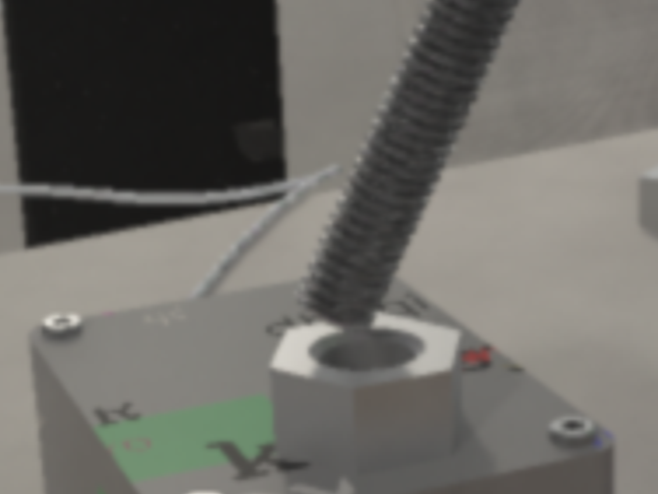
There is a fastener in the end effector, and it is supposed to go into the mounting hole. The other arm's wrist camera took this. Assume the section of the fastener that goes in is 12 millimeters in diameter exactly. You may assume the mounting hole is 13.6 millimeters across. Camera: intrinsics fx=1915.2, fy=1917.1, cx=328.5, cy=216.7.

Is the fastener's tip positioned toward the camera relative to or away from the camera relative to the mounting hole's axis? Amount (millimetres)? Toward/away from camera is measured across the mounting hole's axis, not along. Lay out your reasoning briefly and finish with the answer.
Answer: Tip at (332, 311), mounting hole at (366, 348)
Gap along the axis ≈ 5.1 mm
Pushed straight in, it lands at (334, 345)
Its miss has a component of 4.9 px away from the camera
Scale that way ≈ 2.61 px/mm
Offset = 4.9 / 2.61 = 1.9 mm
Answer: Away, 1.9 mm
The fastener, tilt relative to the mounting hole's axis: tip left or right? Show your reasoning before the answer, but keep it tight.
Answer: Tip at (332, 311)
30 mm back along its center line: (419, 120)
If it were straight, that would be at (322, 101)
The difference has a component of 96.0 px right
At about 7.46 px/mm, that's 96.0 / 7.46 = 12.9 mm
Its back end leans asin(12.9 / 30) = 25° that way, so its tip points left
Answer: Left
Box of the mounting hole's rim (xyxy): [318, 331, 415, 366]
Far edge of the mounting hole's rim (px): (365, 331)
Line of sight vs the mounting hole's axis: 69 degrees
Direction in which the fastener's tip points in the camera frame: [-0.39, 0.86, 0.32]
